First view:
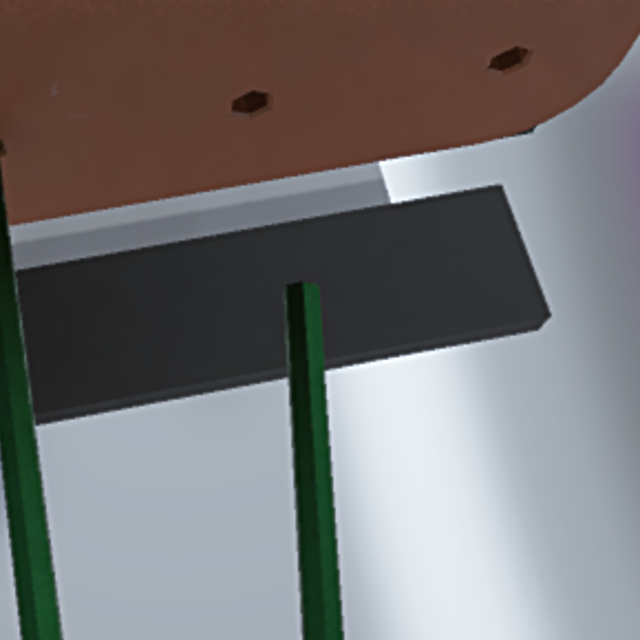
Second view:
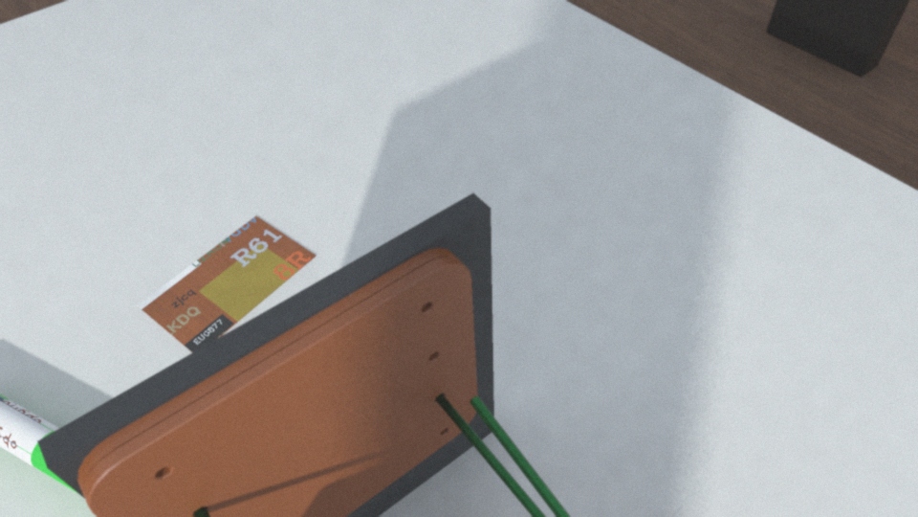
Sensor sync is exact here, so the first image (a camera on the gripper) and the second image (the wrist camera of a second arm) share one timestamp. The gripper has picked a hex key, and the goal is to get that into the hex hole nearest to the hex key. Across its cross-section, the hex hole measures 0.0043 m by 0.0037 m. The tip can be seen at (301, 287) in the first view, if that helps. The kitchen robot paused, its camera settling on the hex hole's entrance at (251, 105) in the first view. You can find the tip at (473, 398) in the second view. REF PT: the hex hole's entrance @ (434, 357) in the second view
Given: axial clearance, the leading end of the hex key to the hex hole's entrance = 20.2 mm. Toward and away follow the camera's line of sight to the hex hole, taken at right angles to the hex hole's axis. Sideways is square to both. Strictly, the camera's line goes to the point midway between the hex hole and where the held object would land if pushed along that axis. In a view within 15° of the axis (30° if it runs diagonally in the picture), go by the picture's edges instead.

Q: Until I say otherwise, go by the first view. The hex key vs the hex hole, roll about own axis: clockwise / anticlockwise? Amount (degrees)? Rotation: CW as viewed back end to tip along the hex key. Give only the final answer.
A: 1 degree clockwise

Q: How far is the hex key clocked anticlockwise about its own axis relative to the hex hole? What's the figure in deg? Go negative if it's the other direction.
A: -1
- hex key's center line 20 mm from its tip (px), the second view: (513, 450)
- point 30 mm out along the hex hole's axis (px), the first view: (326, 385)

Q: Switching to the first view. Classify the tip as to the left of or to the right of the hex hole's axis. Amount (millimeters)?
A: 0.1 mm right
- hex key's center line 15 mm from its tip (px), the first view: (310, 447)

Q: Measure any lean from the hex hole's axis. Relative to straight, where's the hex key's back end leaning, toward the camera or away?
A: It's leaning toward the camera.
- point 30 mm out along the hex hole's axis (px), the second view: (491, 422)
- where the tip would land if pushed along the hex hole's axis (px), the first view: (252, 109)
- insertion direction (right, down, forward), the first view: [-0.19, -0.88, 0.43]
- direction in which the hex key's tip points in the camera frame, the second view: [-0.59, -0.71, 0.39]

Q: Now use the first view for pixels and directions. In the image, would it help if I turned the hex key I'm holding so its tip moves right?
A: No
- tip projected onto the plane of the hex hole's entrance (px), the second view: (435, 355)
